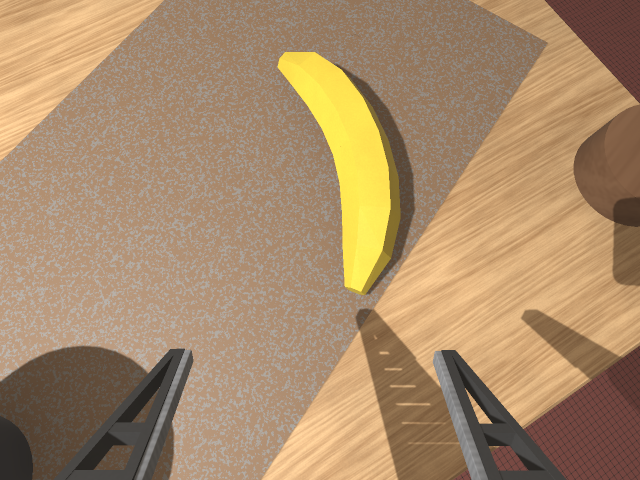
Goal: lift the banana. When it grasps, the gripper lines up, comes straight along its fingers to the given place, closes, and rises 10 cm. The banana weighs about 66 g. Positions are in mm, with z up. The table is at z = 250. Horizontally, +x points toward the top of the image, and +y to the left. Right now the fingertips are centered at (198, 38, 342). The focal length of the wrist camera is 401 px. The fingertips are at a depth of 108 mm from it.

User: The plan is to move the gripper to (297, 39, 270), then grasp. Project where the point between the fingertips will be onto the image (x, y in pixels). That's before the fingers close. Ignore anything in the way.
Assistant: (312, 152)

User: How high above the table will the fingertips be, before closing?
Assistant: 20 mm

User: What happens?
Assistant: A finger hits the banana on the way in.

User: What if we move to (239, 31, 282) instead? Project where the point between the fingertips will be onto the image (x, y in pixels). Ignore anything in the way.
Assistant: (331, 258)

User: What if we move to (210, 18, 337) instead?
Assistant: (384, 313)
